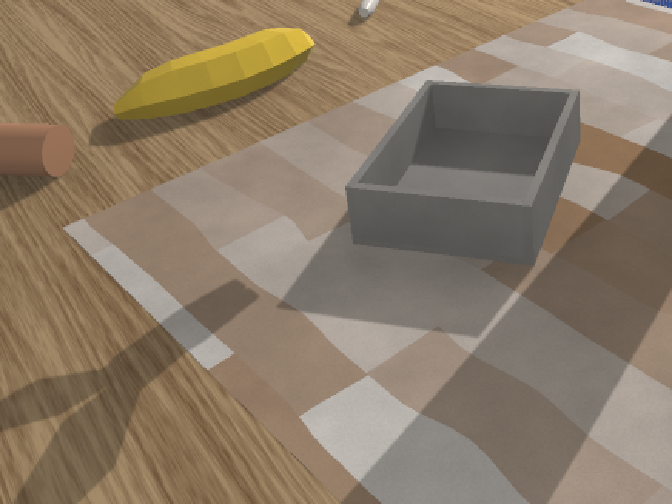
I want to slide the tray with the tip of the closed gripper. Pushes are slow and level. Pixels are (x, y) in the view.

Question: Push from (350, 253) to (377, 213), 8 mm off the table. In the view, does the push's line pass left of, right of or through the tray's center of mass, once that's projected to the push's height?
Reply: Left of it

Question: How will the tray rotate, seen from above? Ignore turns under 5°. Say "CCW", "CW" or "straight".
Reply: CW
